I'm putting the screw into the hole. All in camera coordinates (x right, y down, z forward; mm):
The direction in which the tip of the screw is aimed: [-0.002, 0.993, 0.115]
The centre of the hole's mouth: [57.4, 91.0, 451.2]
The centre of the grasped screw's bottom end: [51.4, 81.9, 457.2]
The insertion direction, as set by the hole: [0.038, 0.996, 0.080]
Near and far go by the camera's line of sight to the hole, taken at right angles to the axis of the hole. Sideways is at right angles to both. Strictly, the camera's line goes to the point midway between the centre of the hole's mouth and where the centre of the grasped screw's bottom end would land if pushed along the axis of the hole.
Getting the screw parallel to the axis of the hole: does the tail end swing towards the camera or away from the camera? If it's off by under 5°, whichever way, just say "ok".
ok
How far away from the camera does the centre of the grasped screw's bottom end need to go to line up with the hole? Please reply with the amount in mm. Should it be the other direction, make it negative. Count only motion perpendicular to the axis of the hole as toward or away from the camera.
-6.0
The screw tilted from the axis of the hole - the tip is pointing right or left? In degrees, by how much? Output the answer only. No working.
2° left
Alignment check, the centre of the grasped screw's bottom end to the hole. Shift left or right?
right
